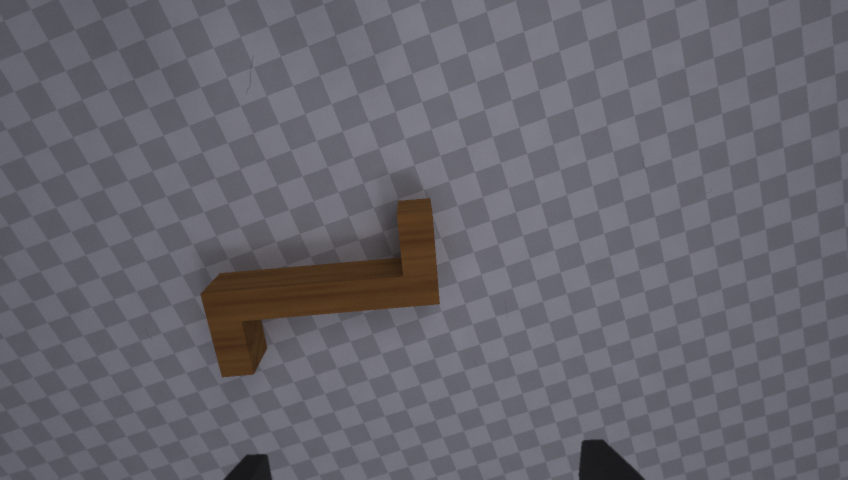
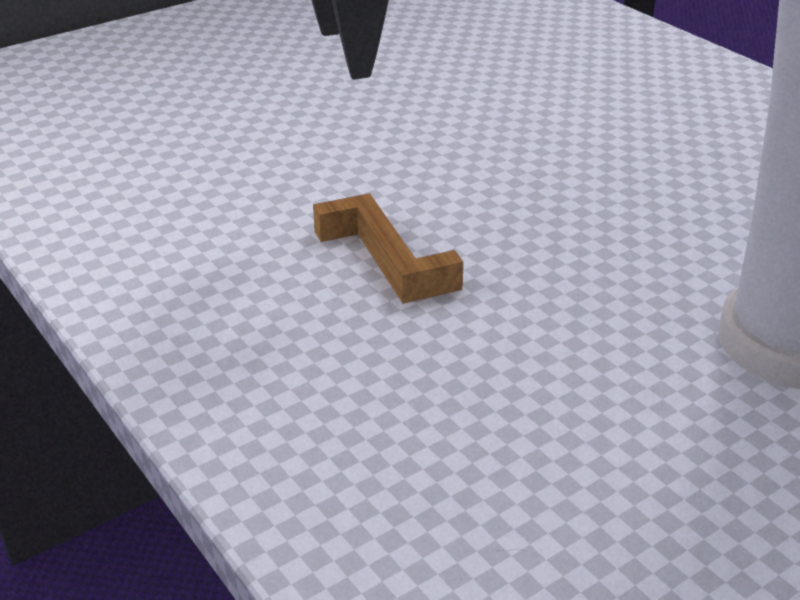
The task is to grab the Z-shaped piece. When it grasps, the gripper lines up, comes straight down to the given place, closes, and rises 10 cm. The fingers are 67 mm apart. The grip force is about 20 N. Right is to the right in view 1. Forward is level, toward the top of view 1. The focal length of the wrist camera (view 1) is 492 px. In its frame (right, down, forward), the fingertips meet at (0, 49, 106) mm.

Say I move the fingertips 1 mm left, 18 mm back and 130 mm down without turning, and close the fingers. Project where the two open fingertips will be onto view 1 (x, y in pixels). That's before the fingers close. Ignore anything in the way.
(345, 290) and (485, 285)

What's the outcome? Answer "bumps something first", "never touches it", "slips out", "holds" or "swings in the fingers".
bumps something first

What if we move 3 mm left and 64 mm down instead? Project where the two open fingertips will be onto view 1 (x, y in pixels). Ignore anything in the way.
(312, 325) and (509, 317)

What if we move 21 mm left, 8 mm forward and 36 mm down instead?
(227, 350) and (468, 340)

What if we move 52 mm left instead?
(26, 477) and (341, 463)

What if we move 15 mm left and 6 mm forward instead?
(197, 452) and (514, 439)

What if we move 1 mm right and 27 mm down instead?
(300, 394) and (551, 384)
